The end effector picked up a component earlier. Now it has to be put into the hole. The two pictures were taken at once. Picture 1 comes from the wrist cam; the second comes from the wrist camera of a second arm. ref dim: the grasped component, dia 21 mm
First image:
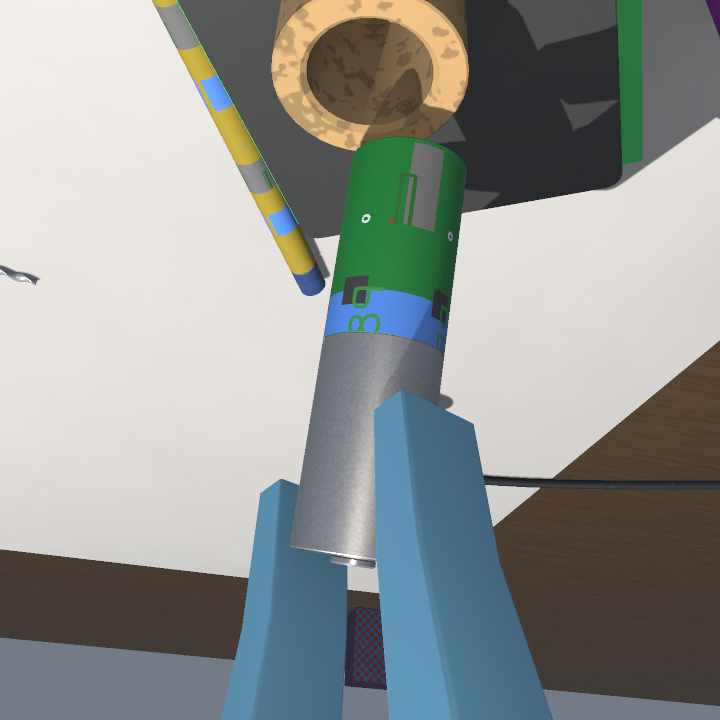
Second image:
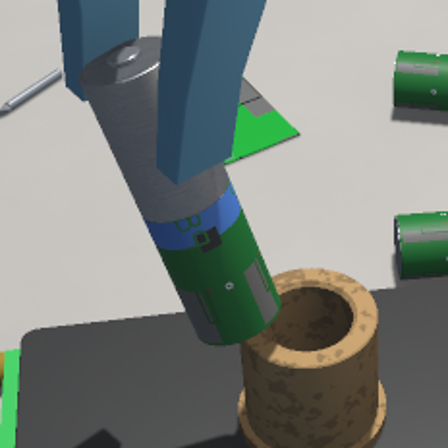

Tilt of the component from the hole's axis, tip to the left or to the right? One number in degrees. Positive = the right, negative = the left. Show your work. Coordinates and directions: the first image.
Tip at (409, 165)
50 mm back along its center line: (371, 435)
If it were straight, that would be at (406, 406)
The difference has a component of 34.0 px to the left
At about 6.35 px/mm, that's 34.0 / 6.35 = 5.4 mm
Its tail end leans asin(5.4 / 50) = 6° that way, so its tip points to the right
=> 6
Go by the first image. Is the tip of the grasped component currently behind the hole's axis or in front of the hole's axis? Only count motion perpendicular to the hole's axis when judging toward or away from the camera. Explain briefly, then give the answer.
The first image: tip at (409, 165), hole at (369, 79)
The second image: tip at (239, 317), hole at (308, 315)
Let g be the gap along the axis, d the offset away from the first image's camera, and s the offset to the right in the first image
s ≈ 7.5 mm
In the first image it looks 14.4 mm out along the axis: 0.62 g + 0.79 d - 0.03 s = 14.4
In the second image it looks -16.1 mm across the axis (right is positive): -0.98 d - 0.21 s = -16.1
Solving: g = 4.7 mm, d = 14.8 mm
=> Behind
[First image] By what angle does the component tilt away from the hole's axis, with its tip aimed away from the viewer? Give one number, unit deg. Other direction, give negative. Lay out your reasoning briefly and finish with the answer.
If it were straight, the component would be seen about 44° from end-on
It's seen about 62° from end-on
Its tail end leans 62 - 44 = 18° away from the viewer, so its tip points toward the viewer
=> -18
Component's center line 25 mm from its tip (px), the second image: (201, 231)
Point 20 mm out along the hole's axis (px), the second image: (305, 253)
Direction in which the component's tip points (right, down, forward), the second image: [0.28, 0.83, 0.48]
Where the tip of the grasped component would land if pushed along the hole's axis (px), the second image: (240, 332)
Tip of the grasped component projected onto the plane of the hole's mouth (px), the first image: (409, 147)
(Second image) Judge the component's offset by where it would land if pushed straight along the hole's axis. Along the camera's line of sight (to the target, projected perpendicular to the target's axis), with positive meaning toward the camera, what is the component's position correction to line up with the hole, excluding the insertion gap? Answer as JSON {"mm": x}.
{"mm": -3.7}
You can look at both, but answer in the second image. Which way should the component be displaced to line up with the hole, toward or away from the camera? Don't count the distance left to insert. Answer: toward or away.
away
